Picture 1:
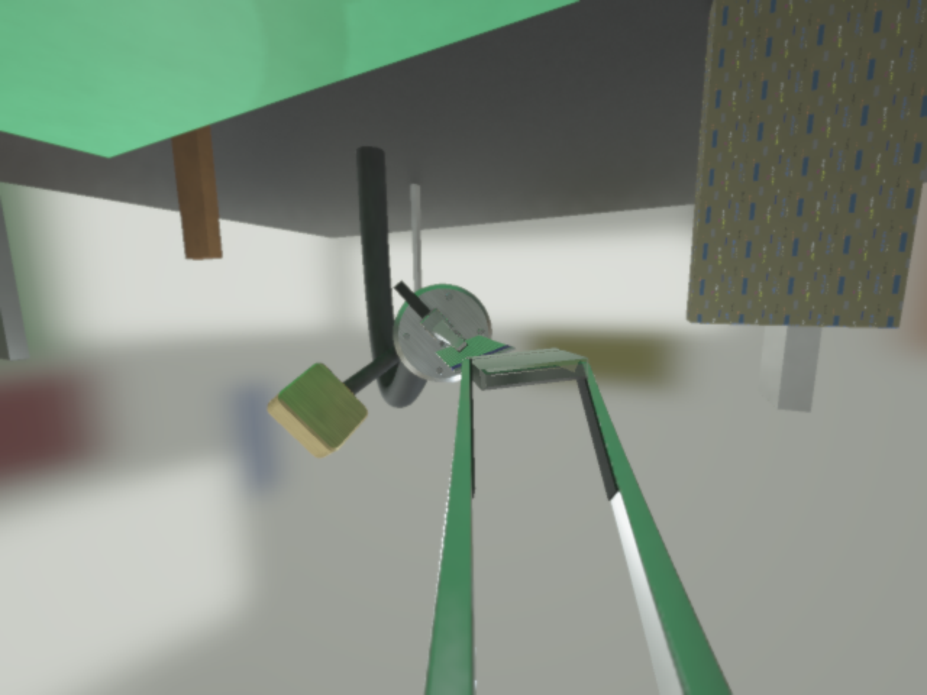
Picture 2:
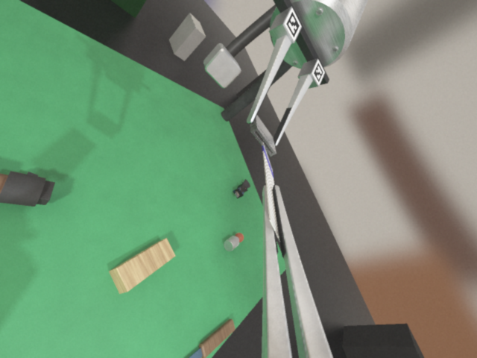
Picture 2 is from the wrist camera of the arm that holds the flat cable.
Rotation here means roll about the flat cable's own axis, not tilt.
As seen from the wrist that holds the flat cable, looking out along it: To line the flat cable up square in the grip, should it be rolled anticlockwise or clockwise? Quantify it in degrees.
Clockwise, 22.8 degrees

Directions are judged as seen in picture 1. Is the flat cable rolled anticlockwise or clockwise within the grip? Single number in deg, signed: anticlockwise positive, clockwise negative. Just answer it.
-22.8
